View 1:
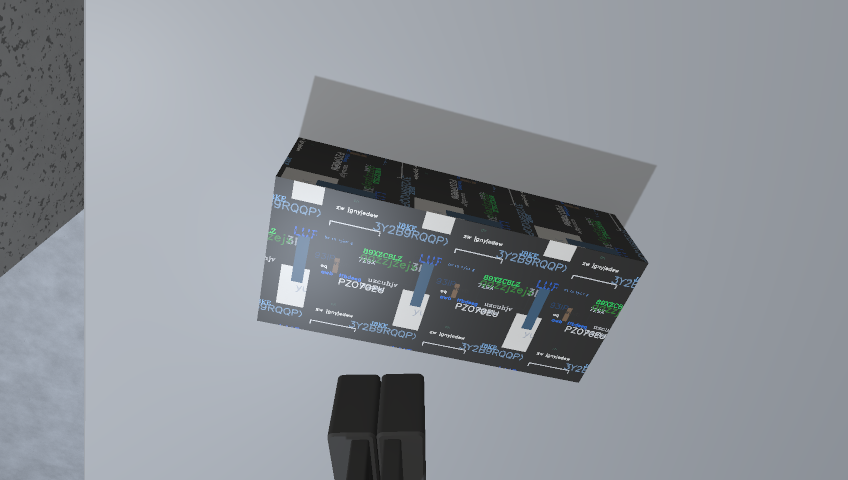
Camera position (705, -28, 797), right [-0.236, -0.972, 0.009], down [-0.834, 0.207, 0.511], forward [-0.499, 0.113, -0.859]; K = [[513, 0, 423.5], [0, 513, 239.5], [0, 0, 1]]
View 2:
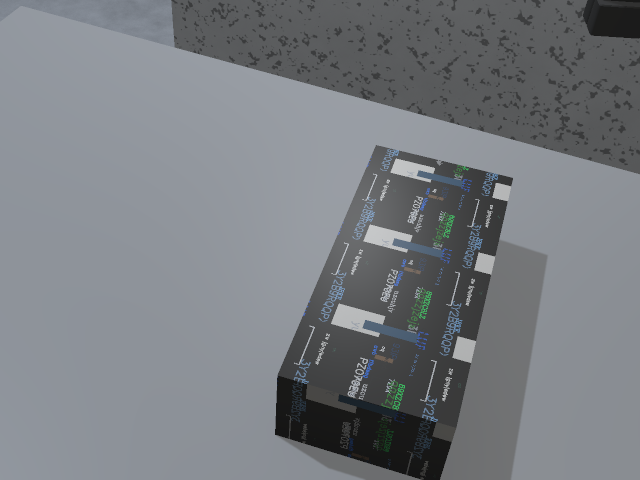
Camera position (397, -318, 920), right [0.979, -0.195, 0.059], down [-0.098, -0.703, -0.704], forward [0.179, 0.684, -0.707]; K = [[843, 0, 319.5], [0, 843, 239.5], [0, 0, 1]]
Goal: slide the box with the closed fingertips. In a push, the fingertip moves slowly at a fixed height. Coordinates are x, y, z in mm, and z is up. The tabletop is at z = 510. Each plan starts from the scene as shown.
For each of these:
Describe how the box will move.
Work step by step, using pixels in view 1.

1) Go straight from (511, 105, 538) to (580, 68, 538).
Center of mass: (444, 265)
Path: (291, 326) to (308, 225)
Looking along the push, its line passes 83 mm left of the center of mass.
Pushing on the left turns it clockwise.
Answer: It slides, and turns clockwise by about 25° (seen from above).

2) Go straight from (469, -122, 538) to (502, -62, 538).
Center of mass: (444, 265)
Path: (648, 309) to (549, 288)
The line of the push goes through the center of mass.
That leaves almost no lever to turn it.
Answer: It slides along with almost no turn.
